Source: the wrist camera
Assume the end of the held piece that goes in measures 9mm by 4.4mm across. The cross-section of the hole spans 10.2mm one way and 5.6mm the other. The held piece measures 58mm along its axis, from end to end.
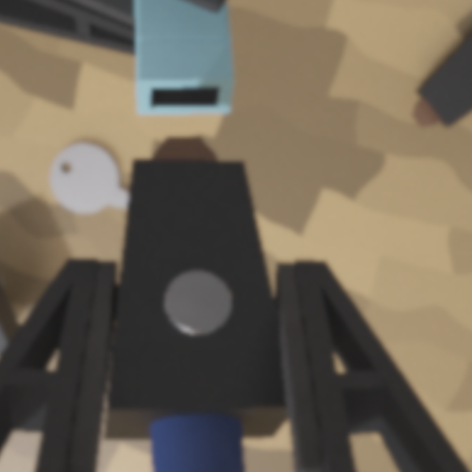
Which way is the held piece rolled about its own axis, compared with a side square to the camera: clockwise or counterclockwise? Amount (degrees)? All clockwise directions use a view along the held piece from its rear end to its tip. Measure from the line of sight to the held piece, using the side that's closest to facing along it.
clockwise, 7 degrees

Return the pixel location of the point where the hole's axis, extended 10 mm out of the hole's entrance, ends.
(187, 155)

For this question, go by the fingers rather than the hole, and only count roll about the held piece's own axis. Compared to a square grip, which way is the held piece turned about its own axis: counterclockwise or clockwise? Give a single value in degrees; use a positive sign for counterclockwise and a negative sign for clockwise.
-7

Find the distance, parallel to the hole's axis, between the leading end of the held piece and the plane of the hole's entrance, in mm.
11.0 mm

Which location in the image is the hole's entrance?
(184, 97)

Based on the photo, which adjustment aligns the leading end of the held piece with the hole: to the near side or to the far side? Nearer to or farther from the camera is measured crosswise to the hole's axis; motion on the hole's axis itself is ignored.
far side

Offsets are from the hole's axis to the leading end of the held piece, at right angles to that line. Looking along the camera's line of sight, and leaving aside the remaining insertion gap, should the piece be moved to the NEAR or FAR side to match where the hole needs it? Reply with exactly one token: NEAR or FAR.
FAR

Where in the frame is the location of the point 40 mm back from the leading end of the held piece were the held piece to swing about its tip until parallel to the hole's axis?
(197, 420)

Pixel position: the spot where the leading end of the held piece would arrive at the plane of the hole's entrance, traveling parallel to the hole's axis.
(179, 75)

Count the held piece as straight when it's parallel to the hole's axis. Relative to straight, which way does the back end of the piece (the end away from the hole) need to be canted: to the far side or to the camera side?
Far side

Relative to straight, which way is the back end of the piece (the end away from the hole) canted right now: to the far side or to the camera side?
Camera side

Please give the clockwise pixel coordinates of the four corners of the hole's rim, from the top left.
(151, 87), (219, 87), (216, 106), (150, 107)

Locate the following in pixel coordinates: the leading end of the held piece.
(182, 140)

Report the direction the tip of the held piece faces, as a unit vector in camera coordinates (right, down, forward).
[-0.06, -0.84, 0.54]

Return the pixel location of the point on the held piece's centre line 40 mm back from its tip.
(195, 417)

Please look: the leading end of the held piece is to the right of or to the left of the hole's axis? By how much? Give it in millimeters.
left, 0.6 mm

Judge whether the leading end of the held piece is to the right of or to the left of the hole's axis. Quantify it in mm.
left, 0.6 mm
